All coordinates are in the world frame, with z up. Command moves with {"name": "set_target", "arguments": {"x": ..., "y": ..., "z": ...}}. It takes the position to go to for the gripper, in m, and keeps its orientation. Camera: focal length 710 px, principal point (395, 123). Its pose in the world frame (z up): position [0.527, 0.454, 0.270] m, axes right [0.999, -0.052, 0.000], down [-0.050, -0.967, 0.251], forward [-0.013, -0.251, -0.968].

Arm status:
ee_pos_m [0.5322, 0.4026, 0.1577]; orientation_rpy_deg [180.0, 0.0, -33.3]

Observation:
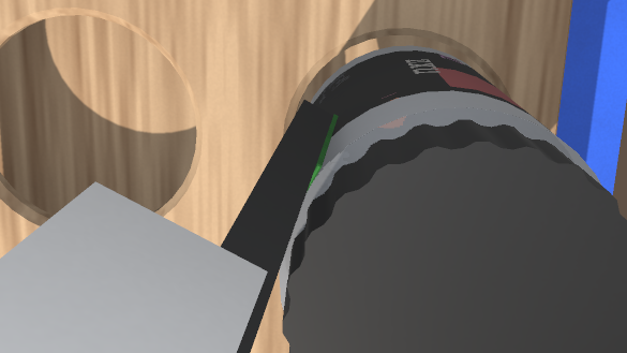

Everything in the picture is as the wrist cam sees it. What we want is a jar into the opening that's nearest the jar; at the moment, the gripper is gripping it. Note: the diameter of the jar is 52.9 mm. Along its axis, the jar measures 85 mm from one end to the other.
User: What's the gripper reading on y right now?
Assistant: 0.4026 m

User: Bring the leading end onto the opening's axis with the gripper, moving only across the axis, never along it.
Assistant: {"name": "set_target", "arguments": {"x": 0.5315, "y": 0.4028, "z": 0.1577}}
